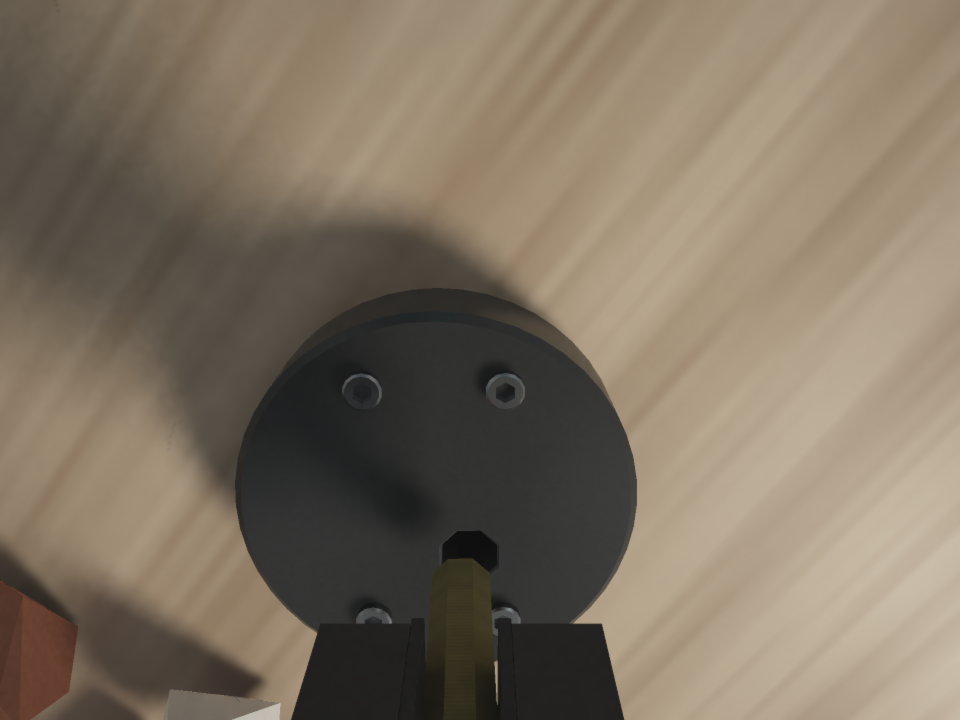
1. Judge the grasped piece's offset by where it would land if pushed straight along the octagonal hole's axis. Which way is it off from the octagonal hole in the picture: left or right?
Left

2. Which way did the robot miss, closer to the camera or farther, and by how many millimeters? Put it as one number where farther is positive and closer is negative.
-0.7 mm

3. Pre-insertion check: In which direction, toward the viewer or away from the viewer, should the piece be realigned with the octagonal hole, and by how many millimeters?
Away from the viewer, 0.7 mm

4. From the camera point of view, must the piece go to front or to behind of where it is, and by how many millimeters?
To behind, 0.7 mm
